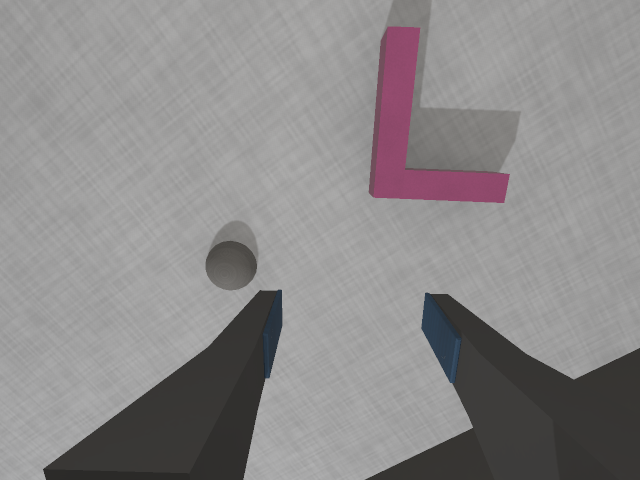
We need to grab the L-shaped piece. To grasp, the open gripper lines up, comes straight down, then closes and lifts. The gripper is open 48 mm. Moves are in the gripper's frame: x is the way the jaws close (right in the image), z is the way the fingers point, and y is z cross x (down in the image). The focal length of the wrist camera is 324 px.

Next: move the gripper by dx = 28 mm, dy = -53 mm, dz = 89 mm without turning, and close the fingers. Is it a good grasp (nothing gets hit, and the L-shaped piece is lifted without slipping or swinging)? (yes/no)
yes
